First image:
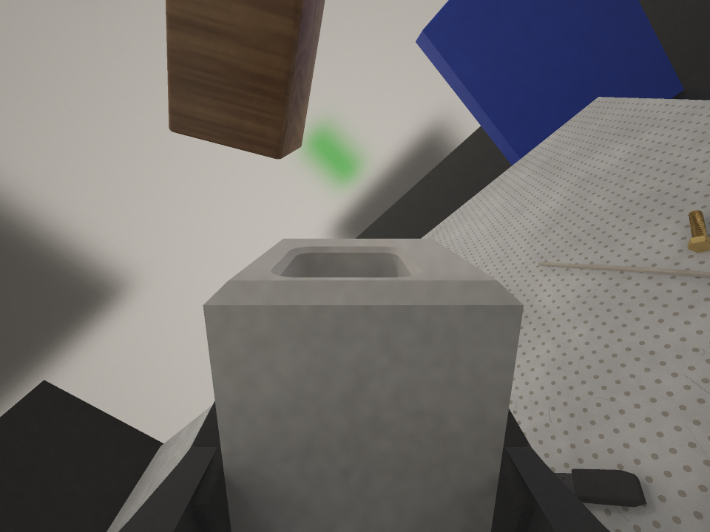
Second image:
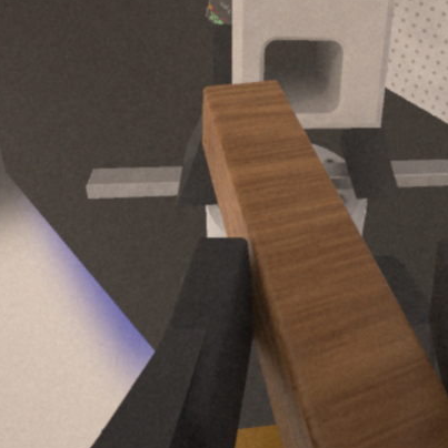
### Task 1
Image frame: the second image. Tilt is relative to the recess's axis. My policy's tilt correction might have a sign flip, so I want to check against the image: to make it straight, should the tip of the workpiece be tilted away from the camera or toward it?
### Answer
The tip should be tilted away from the camera.
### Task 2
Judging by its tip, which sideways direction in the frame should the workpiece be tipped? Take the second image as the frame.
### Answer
Right
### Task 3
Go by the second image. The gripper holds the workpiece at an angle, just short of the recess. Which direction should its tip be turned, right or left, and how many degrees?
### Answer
Right, 11 degrees
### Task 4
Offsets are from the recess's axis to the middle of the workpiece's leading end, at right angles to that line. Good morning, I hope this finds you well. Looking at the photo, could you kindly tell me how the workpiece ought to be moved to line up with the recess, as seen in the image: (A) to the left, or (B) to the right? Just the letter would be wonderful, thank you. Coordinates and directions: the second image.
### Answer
B
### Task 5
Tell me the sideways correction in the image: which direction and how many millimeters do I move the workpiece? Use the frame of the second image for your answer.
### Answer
Right, 14.9 mm
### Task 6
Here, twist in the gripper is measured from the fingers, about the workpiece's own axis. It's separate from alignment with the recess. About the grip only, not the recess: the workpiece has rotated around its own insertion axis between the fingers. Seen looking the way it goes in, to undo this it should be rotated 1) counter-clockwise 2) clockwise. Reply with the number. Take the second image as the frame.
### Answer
1
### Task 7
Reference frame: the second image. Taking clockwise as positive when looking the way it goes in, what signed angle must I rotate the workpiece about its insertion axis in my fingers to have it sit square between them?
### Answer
-10°
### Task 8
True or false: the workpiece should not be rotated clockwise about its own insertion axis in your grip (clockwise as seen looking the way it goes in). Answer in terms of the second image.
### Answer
True
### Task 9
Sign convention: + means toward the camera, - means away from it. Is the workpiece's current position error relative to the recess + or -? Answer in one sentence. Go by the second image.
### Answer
The error is +.
